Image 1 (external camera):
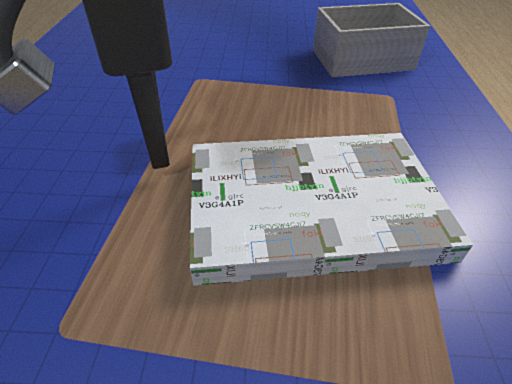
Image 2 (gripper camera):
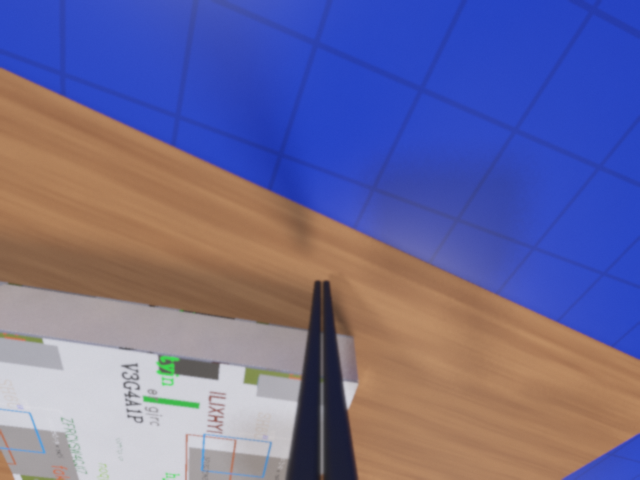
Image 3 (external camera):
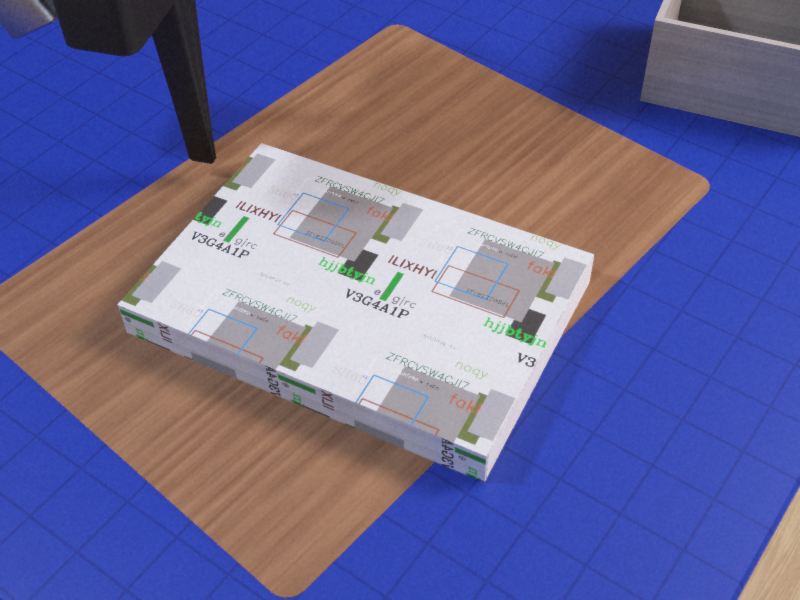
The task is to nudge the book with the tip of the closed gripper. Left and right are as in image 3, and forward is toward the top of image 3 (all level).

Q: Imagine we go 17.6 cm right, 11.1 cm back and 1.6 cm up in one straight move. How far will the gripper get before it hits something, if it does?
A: About 2.1 cm
